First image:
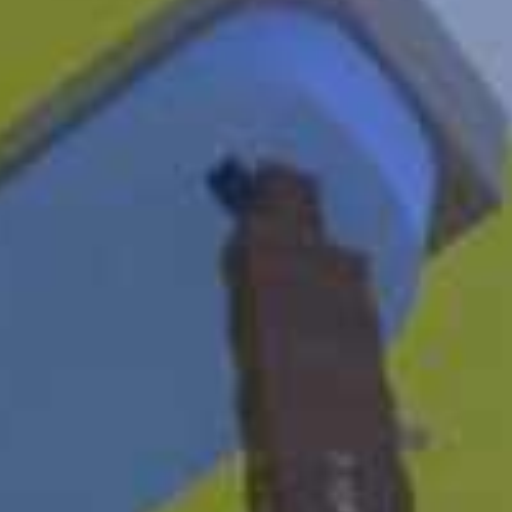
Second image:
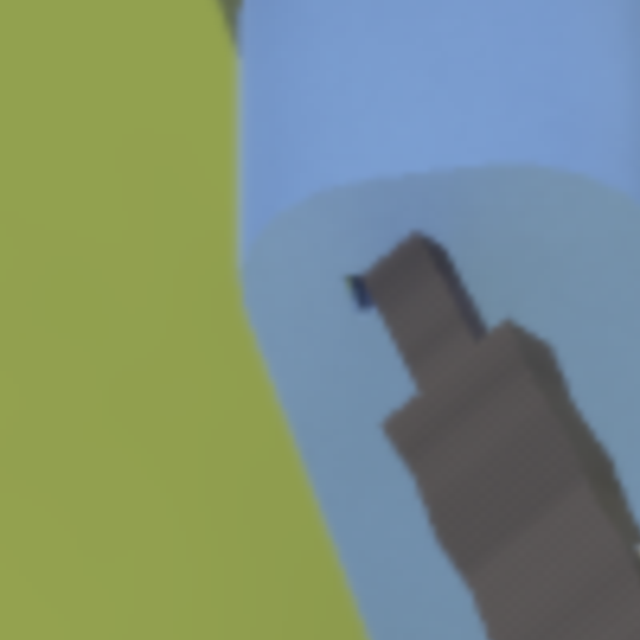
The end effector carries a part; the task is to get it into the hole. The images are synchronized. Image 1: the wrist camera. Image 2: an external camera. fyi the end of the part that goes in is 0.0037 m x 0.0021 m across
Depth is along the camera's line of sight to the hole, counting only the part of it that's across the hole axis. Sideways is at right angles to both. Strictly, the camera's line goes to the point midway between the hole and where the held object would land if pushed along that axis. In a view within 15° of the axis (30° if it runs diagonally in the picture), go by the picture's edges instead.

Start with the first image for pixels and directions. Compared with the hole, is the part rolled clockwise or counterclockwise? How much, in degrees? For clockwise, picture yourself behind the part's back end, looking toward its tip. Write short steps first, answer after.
Across its tip, its midline runs from [255, 170] to [310, 189]
Matched to the hole, that would run from [264, 160] to [301, 199]
So it's rolled about 28° counterclockwise
So: Counterclockwise, 28°

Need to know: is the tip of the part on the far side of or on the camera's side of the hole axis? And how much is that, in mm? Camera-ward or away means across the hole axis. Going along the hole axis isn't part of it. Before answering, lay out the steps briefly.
The first image: tip at [282, 180], hole at [238, 194]
The second image: tip at [401, 260], hole at [398, 290]
Let g be the gap along the axis, d the offset away from the first image's camera, and s the offset to the right in the first image
s ≈ 2.2 mm
In the first image it looks -1.9 mm out along the axis: 0.29 g + 0.96 d - 0.02 s = -1.9
In the second image it looks -1.5 mm out along the axis: 0.74 g + 0.5 d - 0.45 s = -1.5
Solving: g = 0.8 mm, d = -2.2 mm
So: Camera's side, 2.2 mm

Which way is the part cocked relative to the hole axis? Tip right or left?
Left

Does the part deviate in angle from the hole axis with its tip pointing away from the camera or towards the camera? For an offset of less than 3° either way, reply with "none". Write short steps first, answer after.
Tip at [282, 180]
30 mm back along its center line: [326, 475]
If it were straight, that would be at [226, 332]
The difference has a component of 106.6 px away from the camera
At about 17.87 px/mm, that's 106.6 / 17.87 = 6.0 mm
Its back end leans asin(6.0 / 30) = 12° that way, so its tip points towards the camera
So: Towards

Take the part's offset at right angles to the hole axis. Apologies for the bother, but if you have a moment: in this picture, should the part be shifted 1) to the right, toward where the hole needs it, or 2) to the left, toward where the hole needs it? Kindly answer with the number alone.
2

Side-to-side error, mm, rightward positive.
2.2 mm

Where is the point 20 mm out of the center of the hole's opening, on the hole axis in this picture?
[198, 289]

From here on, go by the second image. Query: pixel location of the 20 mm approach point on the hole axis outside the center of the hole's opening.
[405, 608]

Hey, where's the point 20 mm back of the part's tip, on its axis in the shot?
[552, 554]

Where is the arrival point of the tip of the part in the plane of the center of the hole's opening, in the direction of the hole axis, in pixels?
[401, 247]

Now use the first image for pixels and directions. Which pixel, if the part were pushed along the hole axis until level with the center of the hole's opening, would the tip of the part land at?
[284, 176]
